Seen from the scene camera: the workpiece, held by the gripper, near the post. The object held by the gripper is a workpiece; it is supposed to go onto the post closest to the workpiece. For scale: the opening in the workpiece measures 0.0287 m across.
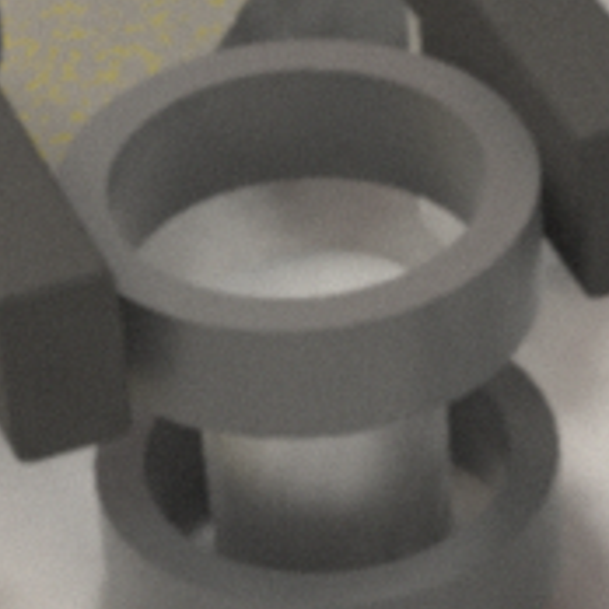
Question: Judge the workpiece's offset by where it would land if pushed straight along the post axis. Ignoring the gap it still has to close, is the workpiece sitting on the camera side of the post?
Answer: No

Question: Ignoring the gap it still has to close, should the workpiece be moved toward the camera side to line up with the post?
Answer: Yes

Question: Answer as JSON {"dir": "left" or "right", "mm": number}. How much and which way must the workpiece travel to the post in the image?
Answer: {"dir": "right", "mm": 1}

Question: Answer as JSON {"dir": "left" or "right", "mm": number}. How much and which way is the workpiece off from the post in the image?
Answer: {"dir": "left", "mm": 1}

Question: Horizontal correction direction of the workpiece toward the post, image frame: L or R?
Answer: R
